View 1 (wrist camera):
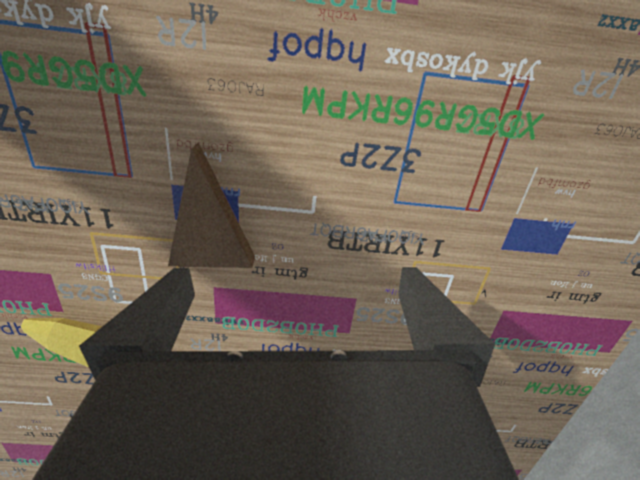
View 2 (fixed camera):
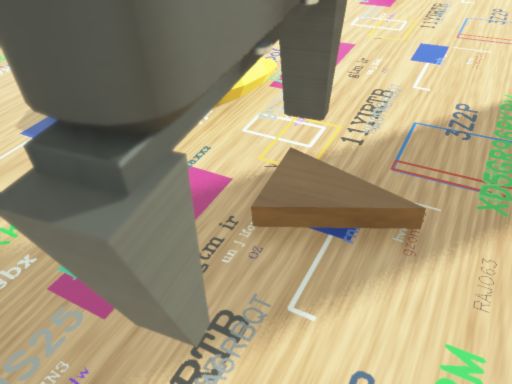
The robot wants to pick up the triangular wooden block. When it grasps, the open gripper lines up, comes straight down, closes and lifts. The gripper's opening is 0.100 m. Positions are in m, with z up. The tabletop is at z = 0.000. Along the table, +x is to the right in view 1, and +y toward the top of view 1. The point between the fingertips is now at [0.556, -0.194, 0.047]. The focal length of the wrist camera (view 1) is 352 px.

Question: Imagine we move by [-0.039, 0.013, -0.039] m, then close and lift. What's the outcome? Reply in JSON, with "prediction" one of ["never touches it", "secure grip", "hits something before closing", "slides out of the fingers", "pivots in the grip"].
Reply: {"prediction": "secure grip"}
